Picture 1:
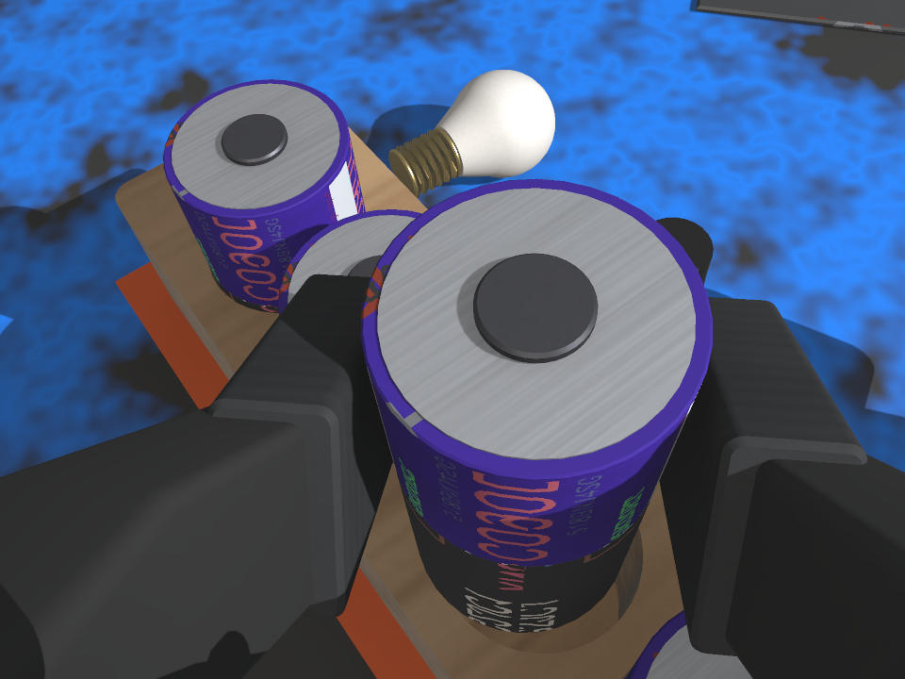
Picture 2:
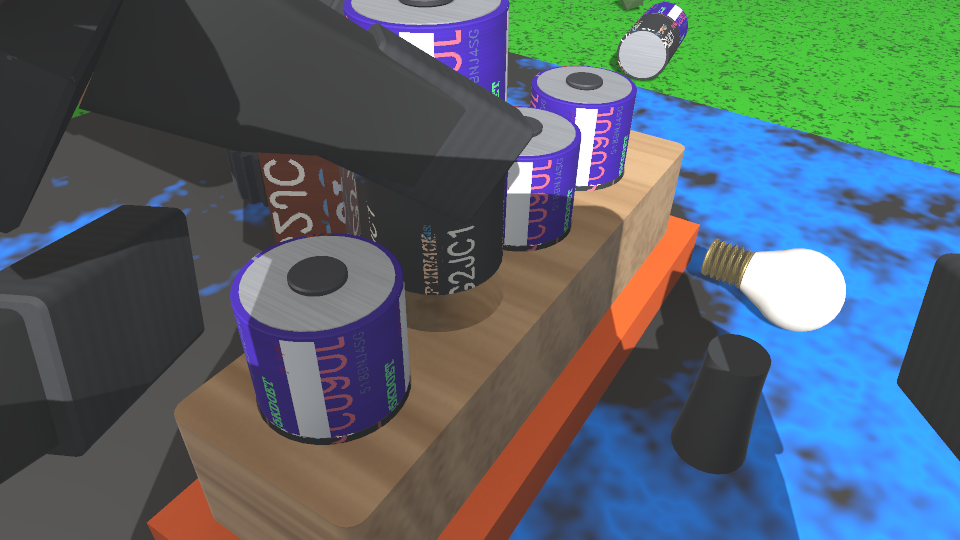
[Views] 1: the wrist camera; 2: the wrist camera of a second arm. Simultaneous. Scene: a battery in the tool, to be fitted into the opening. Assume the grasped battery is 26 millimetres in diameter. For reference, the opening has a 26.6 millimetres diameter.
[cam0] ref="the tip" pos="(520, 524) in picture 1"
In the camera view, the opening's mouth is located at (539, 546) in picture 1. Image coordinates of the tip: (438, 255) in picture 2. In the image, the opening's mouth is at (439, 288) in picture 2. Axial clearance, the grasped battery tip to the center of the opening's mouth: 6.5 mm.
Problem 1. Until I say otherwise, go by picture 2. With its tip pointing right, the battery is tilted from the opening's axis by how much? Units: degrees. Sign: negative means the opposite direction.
+1

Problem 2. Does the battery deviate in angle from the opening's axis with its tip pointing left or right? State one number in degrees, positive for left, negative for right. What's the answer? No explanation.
-1

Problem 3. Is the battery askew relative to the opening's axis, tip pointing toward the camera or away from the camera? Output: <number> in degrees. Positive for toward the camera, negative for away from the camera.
0

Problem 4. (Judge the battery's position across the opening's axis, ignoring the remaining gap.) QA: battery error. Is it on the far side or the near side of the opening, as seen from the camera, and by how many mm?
Far side, 2.6 mm

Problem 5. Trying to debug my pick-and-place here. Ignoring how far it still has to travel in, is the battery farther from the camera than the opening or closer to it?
Farther
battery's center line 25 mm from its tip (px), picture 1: (526, 445)
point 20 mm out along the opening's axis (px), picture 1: (545, 489)
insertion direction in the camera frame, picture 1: [0.05, 0.52, 0.85]
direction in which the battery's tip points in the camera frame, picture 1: [0.05, 0.50, 0.86]
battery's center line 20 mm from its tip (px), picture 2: (434, 168)
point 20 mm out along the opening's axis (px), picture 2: (437, 205)
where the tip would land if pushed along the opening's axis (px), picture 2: (439, 280)
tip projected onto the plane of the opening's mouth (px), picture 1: (520, 541)
